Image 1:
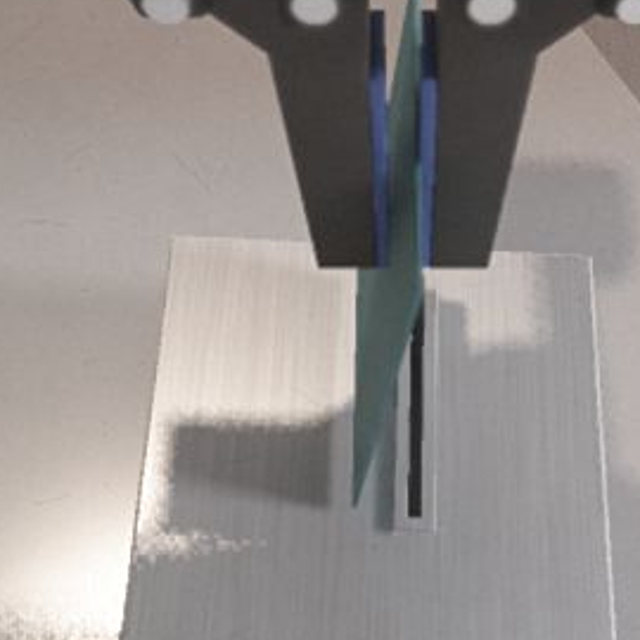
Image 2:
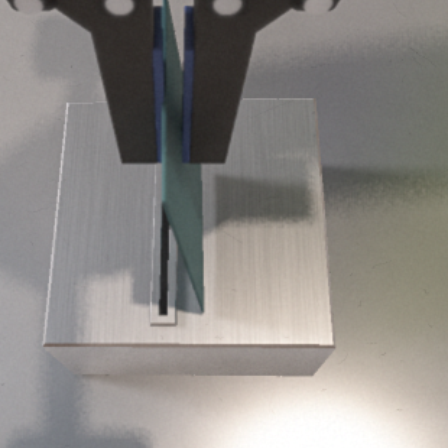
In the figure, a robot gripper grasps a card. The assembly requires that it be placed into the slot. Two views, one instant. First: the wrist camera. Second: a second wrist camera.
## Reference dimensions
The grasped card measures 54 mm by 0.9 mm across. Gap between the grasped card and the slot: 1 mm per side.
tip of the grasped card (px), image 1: (356, 385)
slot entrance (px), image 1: (416, 389)
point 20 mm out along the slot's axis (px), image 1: (424, 348)
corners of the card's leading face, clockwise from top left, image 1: (356, 280), (360, 280), (356, 502), (351, 501)
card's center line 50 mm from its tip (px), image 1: (385, 260)
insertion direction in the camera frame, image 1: [-0.06, 0.39, 0.92]
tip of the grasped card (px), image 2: (201, 236)
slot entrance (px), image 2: (165, 237)
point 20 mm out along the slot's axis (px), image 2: (160, 212)
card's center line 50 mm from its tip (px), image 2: (184, 167)
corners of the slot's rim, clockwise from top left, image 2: (163, 166), (170, 166), (167, 315), (158, 315)
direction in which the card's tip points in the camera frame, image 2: [0.14, 0.36, 0.92]
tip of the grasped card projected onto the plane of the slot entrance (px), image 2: (201, 237)
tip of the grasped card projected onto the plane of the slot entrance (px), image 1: (356, 386)
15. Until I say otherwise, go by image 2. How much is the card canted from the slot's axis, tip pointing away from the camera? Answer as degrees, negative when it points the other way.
0
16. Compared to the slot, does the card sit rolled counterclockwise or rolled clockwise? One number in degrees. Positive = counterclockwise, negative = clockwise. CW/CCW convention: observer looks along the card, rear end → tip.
+1
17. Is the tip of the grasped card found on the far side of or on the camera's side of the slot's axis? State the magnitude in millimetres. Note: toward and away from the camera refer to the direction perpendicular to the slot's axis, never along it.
camera's side, 1.6 mm
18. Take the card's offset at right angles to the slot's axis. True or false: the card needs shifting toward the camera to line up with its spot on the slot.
False
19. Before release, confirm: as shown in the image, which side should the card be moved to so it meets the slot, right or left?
Left
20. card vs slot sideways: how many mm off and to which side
12.7 mm, right
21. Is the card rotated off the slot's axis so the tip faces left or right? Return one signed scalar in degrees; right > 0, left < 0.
+4
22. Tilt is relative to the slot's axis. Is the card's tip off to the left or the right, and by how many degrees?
The right, 4°
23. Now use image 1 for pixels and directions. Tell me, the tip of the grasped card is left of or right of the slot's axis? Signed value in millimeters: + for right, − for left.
-12.7
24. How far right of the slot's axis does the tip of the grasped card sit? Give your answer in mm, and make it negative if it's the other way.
-12.7
